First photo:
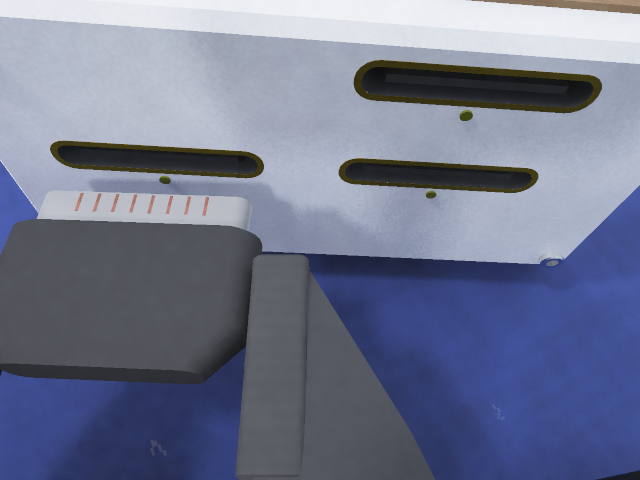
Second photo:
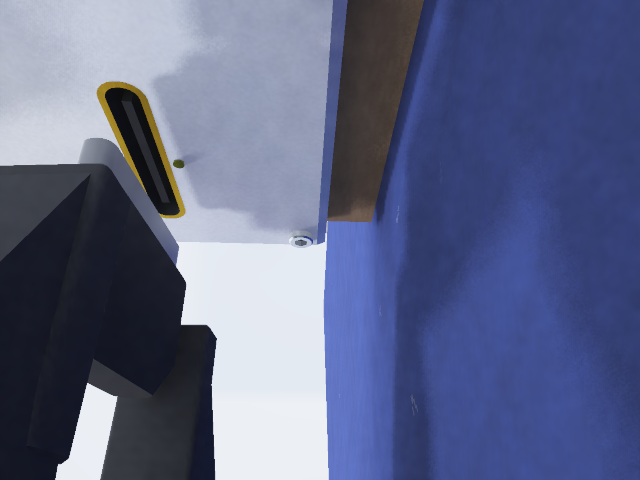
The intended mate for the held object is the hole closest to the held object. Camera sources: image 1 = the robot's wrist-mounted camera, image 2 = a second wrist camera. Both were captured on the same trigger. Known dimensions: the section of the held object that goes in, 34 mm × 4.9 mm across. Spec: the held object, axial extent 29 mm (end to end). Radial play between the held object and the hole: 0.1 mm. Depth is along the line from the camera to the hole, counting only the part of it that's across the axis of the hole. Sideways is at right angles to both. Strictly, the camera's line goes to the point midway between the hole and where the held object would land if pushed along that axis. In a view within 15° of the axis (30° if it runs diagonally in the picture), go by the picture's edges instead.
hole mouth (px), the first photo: (159, 160)
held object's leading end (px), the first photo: (150, 201)
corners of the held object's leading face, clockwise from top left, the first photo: (43, 189), (248, 196), (251, 213), (57, 206)
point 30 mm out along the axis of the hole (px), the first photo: (122, 321)
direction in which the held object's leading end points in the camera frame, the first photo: [0.04, -0.85, 0.52]
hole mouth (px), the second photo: (148, 162)
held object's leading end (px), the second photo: (139, 203)
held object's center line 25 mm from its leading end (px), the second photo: (107, 350)
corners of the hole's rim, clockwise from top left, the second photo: (100, 88), (136, 89), (181, 215), (156, 214)
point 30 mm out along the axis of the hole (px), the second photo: (111, 323)
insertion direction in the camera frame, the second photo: [0.00, -0.86, 0.51]
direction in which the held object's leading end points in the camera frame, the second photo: [0.00, -0.88, 0.48]
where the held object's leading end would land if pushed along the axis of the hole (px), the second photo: (148, 162)
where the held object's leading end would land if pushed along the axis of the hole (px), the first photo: (159, 160)
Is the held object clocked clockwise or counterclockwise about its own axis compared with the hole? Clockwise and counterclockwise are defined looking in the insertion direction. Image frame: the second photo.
counterclockwise
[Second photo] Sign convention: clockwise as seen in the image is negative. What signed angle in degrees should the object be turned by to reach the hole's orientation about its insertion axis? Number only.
-5
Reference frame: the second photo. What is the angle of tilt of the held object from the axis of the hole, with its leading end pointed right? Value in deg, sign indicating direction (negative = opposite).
-1
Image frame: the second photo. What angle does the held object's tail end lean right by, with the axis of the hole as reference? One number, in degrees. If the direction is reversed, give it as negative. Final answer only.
1
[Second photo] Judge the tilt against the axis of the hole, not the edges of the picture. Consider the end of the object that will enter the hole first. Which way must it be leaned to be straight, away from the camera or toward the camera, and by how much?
Away from the camera, 2°
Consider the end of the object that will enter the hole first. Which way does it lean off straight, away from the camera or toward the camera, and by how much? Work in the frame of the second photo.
Toward the camera, 2°
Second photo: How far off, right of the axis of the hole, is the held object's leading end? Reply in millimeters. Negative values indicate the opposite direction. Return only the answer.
0.1
